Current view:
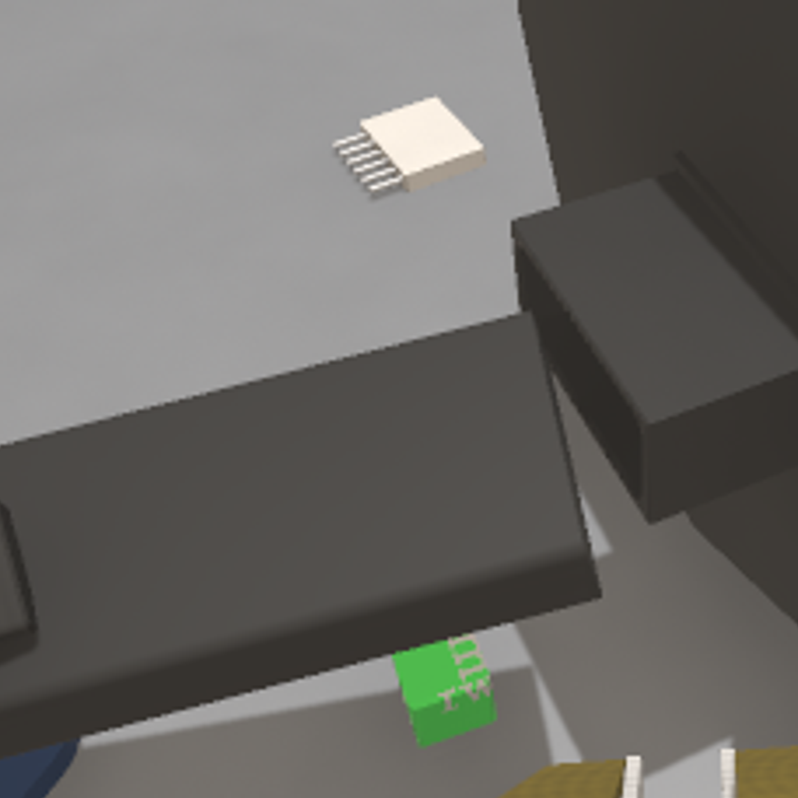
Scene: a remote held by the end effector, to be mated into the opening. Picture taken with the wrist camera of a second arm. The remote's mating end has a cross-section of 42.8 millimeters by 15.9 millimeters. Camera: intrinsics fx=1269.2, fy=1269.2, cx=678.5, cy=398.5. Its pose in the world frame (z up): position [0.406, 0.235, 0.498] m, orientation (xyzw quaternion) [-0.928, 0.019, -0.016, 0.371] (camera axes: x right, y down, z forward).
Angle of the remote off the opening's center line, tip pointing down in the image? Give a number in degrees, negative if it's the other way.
5
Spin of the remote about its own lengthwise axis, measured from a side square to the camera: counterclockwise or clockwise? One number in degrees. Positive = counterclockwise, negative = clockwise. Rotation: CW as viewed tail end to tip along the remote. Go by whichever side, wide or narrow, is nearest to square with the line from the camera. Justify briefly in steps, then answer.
Across its tip, its midline runs from (540, 336) to (595, 578)
Square to the camera, that would run from (528, 304) to (603, 593)
So it's rolled about 34° counterclockwise
Answer: 34
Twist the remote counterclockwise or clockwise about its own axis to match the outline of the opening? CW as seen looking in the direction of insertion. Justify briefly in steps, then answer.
Across its tip, its midline runs from (540, 336) to (595, 578)
Matched to the opening, that would run from (543, 345) to (593, 569)
So it's rolled about 6° clockwise
Answer: Counterclockwise
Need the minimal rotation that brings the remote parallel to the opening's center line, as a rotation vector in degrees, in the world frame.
[-4, 8, 15]
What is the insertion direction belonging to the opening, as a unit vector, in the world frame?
[0.91, 0.42, 0.00]
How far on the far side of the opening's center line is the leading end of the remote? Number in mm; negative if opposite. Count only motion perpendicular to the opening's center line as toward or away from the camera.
-9.1
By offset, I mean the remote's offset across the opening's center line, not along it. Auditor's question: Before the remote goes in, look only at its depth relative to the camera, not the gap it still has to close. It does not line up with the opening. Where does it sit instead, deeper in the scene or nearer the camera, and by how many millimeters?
Nearer the camera, 9.1 mm
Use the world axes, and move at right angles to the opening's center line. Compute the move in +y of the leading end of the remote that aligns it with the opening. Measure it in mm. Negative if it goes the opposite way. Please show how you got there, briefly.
Move down in the image ≈ -10.8 mm, along [0.32, -0.68, -0.66]
Move away from the camera ≈ 9.1 mm, along [-0.28, 0.60, -0.75]
y: -10.8 × -0.68 + 9.1 × 0.6 = 12.8 mm
Answer: 12.8
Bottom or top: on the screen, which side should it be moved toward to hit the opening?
top
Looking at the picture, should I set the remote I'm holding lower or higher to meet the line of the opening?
higher
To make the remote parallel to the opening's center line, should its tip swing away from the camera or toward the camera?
Away
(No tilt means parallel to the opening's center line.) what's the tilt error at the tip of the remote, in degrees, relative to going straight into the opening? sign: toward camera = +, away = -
+16°
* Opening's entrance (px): (576, 367)
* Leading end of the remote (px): (566, 448)
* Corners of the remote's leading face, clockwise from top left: (530, 303), (550, 366), (604, 604), (586, 550)
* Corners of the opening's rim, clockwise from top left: (516, 241), (640, 425), (640, 504), (524, 320)
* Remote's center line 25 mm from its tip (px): (395, 493)
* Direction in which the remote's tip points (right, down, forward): [0.97, -0.25, 0.05]
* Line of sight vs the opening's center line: 75°
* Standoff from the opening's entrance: 7.9 mm
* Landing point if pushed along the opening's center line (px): (616, 430)
